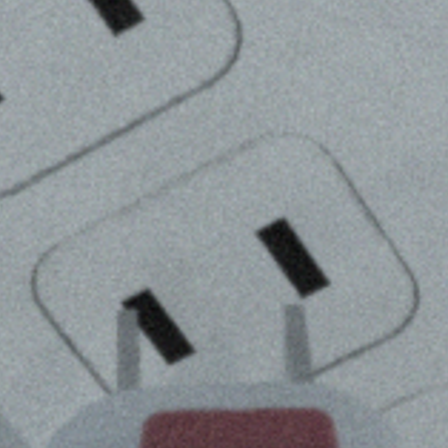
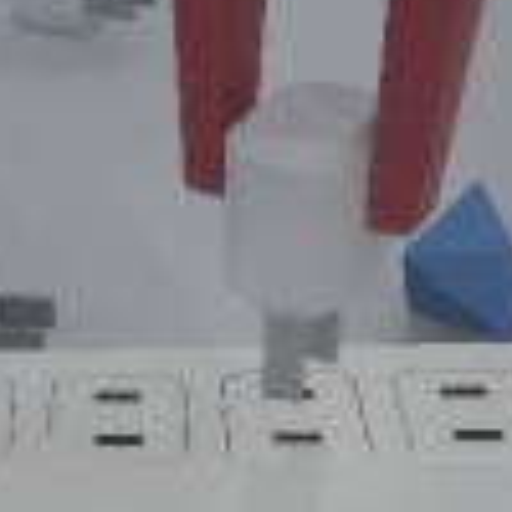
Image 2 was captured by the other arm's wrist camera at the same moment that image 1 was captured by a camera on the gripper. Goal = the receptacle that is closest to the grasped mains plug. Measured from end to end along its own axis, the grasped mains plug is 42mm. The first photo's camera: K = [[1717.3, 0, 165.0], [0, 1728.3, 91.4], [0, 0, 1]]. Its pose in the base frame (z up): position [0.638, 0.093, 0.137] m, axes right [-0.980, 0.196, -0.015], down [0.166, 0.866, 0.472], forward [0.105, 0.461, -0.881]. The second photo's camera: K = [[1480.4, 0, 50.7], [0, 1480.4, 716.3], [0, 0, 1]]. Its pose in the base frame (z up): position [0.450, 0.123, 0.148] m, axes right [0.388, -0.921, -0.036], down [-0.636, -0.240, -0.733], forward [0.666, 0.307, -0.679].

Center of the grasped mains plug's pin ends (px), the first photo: [211, 337]
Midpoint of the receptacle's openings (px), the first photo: [225, 293]
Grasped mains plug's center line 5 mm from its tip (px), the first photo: [213, 378]
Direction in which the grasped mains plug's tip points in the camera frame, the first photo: [-0.02, -0.49, 0.87]
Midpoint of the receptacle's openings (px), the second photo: [293, 415]
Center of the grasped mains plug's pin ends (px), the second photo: [300, 378]
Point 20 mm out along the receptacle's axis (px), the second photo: [303, 298]
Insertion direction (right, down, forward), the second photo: [0.04, 0.73, 0.68]
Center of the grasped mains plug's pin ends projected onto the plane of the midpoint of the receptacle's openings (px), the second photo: [297, 412]
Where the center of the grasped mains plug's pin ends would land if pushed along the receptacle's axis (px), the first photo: [210, 293]
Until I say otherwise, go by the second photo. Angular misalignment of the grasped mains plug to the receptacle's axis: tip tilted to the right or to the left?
Right
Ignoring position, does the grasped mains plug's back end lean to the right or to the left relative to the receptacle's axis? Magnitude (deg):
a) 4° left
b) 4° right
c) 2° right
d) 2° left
d
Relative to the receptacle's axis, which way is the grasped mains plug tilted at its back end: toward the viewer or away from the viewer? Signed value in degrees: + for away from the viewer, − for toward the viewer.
-1
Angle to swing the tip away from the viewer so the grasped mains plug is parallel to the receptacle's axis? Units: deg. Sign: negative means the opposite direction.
-1
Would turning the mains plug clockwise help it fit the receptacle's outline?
No.
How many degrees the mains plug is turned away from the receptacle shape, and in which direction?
30° clockwise
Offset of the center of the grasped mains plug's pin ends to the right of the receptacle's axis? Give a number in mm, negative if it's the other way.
0.5
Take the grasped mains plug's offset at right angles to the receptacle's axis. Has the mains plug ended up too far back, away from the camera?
Yes
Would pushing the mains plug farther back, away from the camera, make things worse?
Yes
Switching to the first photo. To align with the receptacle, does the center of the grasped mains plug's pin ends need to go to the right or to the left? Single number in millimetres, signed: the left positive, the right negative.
-1.2
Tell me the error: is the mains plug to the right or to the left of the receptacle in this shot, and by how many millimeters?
To the left, 1.2 millimeters
